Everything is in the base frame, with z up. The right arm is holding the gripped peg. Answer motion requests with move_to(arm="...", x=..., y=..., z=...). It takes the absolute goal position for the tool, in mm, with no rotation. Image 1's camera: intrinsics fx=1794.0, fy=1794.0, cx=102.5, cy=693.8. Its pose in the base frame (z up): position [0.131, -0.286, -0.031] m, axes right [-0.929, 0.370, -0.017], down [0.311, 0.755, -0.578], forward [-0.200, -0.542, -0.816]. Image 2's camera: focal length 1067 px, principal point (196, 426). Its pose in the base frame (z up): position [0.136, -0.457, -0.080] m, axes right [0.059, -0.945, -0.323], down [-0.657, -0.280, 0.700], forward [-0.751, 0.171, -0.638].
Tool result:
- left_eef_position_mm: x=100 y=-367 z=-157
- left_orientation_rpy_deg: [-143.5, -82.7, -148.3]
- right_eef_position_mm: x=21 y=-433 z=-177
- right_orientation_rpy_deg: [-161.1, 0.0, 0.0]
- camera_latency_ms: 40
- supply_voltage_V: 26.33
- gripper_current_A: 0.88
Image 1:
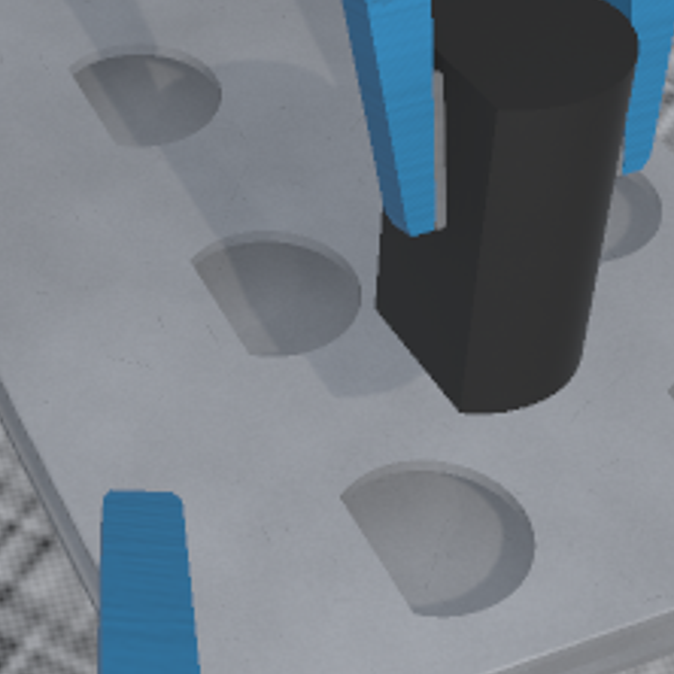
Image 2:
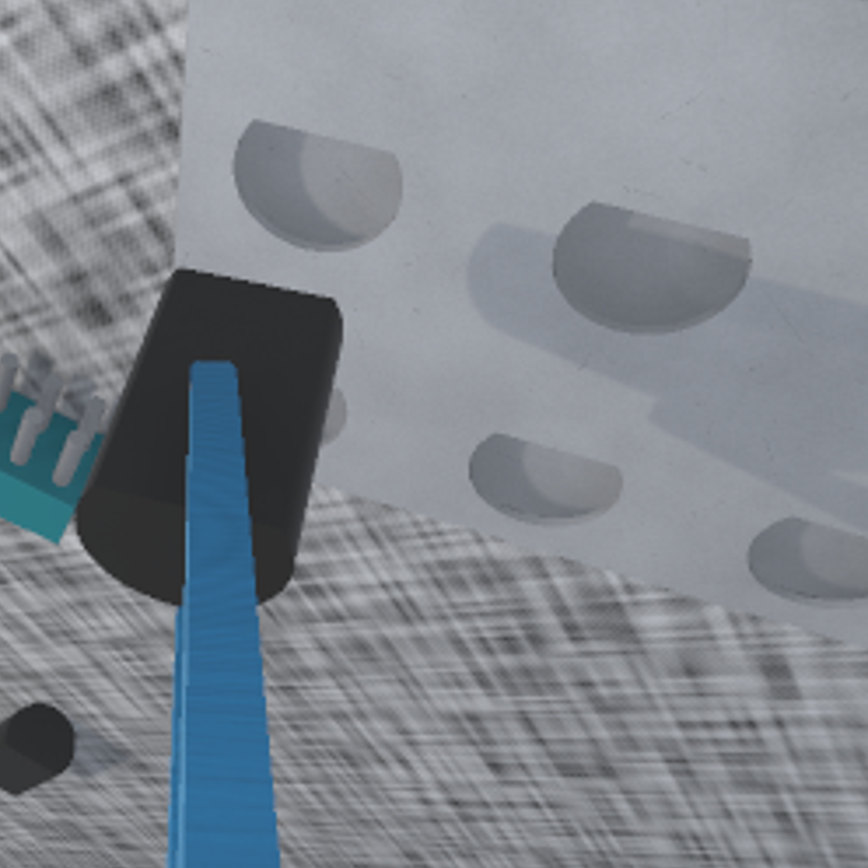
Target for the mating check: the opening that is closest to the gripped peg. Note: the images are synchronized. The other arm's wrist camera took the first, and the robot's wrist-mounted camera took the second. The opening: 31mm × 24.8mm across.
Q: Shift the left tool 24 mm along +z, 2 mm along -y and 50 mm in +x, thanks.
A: move_to(arm="left", x=150, y=-369, z=-133)
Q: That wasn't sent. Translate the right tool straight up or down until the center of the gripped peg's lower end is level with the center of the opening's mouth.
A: move_to(arm="right", x=21, y=-433, z=-217)
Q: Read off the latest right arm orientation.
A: [-161.1, 0.0, 0.0]
